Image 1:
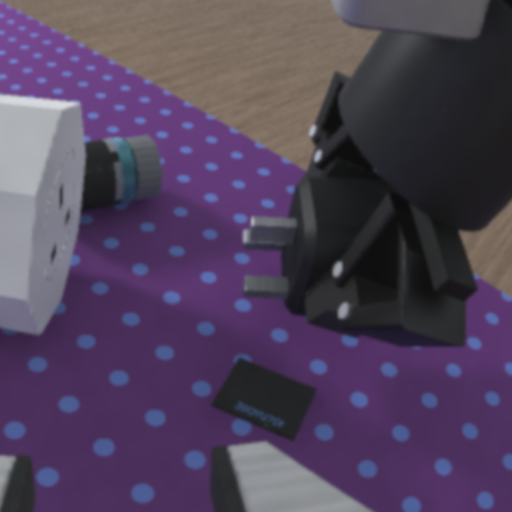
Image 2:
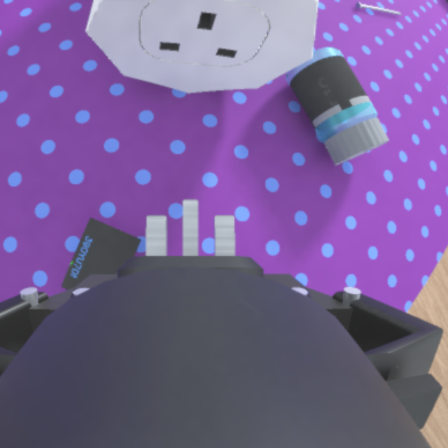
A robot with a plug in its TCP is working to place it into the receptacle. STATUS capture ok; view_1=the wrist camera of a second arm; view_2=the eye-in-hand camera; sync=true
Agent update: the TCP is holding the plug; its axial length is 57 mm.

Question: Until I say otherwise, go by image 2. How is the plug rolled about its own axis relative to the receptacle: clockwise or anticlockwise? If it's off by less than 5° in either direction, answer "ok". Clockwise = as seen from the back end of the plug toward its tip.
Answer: Anticlockwise
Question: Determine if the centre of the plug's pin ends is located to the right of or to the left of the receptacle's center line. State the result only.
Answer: Left
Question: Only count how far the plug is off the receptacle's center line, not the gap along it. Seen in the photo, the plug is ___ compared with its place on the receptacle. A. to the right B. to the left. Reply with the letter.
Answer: B
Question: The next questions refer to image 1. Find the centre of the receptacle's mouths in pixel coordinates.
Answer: x=61, y=214
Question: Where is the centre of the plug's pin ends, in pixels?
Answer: x=247, y=244
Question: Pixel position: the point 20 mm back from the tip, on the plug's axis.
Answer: x=303, y=246
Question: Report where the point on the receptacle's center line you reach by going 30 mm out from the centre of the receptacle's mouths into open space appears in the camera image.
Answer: x=144, y=225
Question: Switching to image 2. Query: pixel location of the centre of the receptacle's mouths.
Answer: x=202, y=34
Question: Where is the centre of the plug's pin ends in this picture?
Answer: x=190, y=209
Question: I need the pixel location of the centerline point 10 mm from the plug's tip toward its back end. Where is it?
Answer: x=190, y=242
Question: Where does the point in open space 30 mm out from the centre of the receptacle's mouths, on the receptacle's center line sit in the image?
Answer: x=201, y=101
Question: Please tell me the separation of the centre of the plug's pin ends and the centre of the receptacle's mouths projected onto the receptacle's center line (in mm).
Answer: 66.3
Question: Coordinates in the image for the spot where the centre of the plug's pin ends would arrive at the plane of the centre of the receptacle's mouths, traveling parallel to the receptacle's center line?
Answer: x=195, y=35
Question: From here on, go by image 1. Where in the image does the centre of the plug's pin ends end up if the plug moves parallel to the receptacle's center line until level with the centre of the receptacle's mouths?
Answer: x=59, y=219
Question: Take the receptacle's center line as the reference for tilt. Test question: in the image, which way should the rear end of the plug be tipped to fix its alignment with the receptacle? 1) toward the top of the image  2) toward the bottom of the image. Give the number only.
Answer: 2
